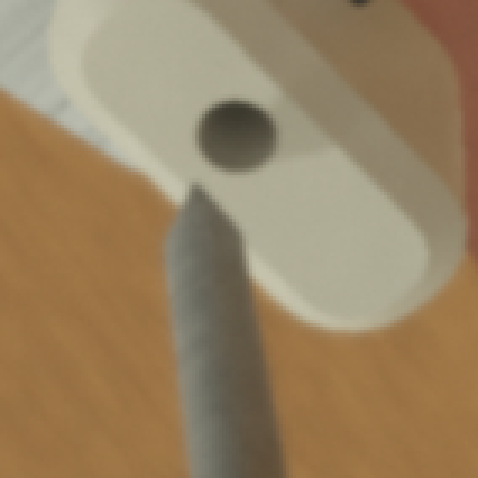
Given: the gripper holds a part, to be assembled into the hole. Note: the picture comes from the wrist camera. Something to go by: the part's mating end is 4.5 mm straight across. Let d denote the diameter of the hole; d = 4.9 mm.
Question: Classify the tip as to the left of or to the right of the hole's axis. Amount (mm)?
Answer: left, 1.8 mm
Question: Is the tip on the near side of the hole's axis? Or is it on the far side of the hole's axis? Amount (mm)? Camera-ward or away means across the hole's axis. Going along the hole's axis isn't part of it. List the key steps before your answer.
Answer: Tip at (195, 187), hole at (236, 137)
Gap along the axis ≈ 1.6 mm
Pushed straight in, it lands at (198, 173)
Its miss has a component of 43.4 px to the far side
Scale that way ≈ 14.82 px/mm
Offset = 43.4 / 14.82 = 2.9 mm
Final answer: far side, 2.9 mm
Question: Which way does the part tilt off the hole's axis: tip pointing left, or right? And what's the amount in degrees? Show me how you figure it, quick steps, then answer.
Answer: Tip at (195, 187)
20 mm back along its center line: (225, 386)
If it were straight, that would be at (154, 381)
The difference has a component of 70.4 px right
At about 20.12 px/mm, that's 70.4 / 20.12 = 3.5 mm
Its back end leans asin(3.5 / 20) = 10° that way, so its tip points left
Final answer: left, 10 deg
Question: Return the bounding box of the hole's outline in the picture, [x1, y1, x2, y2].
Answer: [195, 99, 278, 173]
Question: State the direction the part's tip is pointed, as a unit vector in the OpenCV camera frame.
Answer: [-0.09, -0.49, 0.87]
